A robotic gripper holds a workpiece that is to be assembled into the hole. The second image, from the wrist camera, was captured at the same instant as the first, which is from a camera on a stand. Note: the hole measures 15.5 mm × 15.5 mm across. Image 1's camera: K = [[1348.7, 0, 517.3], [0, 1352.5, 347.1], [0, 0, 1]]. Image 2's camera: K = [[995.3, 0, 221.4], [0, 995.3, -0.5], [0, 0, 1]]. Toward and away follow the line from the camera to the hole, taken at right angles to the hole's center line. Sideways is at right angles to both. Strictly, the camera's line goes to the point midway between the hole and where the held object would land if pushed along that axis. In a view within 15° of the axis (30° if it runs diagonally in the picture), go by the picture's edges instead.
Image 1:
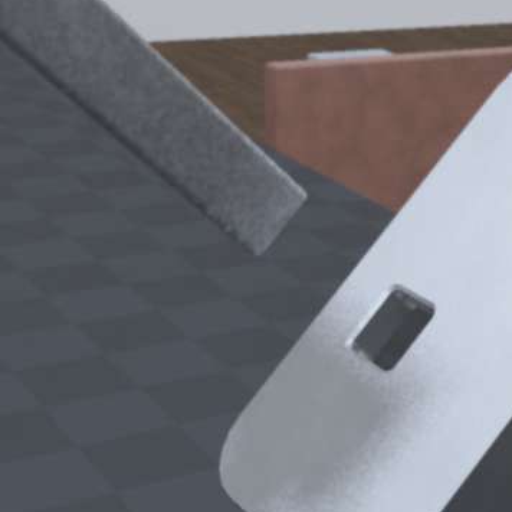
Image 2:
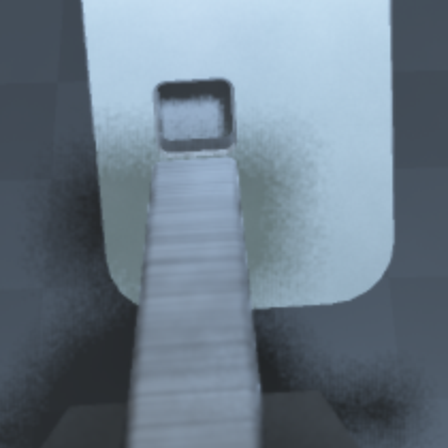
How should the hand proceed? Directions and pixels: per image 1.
It's lined up and straight, so guide it straight in.
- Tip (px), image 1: (264, 215)
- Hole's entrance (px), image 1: (390, 327)
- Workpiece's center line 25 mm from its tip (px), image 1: (166, 127)
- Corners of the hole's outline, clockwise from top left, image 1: (392, 284), (436, 309), (387, 372), (345, 345)
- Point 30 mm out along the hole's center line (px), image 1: (294, 241)
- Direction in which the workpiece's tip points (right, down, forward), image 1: [0.52, 0.51, 0.69]
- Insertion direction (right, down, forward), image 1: [0.52, 0.51, 0.69]
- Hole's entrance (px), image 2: (195, 118)
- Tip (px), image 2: (196, 198)
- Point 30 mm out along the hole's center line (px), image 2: (195, 176)
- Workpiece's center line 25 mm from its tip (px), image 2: (197, 271)
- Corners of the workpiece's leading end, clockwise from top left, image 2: (151, 161), (236, 156), (241, 234), (157, 239)
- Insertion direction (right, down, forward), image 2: [-0.03, -0.24, 0.97]
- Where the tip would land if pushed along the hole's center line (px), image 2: (196, 118)
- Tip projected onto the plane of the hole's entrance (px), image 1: (390, 328)

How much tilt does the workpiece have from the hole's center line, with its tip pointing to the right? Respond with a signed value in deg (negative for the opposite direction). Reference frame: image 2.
0
